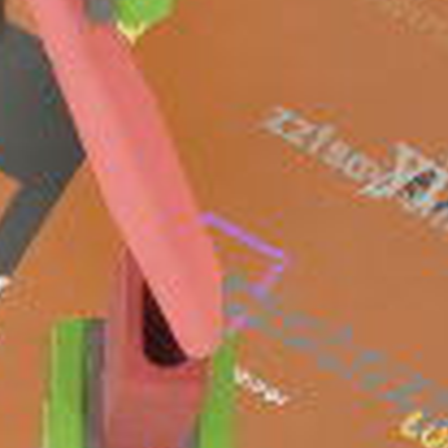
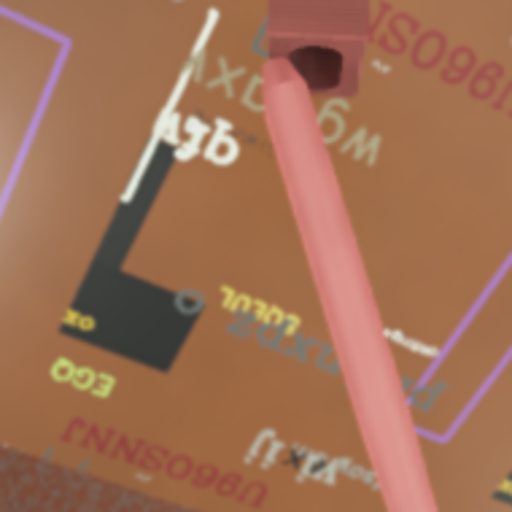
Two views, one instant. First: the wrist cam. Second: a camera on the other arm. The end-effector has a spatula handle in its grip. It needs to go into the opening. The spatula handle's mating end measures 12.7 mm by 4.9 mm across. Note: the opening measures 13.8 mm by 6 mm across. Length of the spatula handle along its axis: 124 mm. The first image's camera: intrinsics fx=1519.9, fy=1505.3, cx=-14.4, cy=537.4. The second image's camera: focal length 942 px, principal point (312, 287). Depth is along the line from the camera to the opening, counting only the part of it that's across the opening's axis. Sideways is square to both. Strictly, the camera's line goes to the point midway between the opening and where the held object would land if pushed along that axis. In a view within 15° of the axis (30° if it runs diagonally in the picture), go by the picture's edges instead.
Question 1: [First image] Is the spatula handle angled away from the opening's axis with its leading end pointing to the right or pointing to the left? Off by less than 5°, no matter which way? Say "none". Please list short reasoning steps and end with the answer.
Leading end at (205, 319)
50 mm back along its center line: (111, 108)
If it were straight, that would be at (304, 91)
The difference has a component of 173.2 px to the left
At about 11.35 px/mm, that's 173.2 / 11.35 = 15.3 mm
Its rear end leans asin(15.3 / 50) = 18° that way, so its leading end points to the right
Answer: Right

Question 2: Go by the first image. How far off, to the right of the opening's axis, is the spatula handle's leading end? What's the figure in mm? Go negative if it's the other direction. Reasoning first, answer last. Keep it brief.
Leading end at (205, 319), opening at (166, 314)
Gap along the axis ≈ 0.7 mm
Pushed straight in, it lands at (204, 321)
Its miss has a component of 37.7 px to the right
Scale that way ≈ 8.38 px/mm
Offset = 37.7 / 8.38 = 4.5 mm
Answer: 4.5

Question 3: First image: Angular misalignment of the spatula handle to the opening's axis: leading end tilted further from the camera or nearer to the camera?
Further

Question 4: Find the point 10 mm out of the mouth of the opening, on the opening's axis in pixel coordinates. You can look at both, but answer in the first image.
(179, 279)

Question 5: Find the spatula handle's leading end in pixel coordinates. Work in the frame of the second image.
(275, 71)

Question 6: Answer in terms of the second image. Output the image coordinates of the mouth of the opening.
(315, 69)

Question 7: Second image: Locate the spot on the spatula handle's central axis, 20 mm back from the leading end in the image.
(326, 235)

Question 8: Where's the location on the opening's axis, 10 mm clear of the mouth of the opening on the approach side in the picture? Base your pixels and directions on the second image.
(311, 153)

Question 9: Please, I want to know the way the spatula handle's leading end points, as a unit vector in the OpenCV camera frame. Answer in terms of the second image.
[-0.29, -0.95, 0.15]

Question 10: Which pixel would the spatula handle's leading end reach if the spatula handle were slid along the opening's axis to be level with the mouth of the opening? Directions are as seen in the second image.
(275, 65)
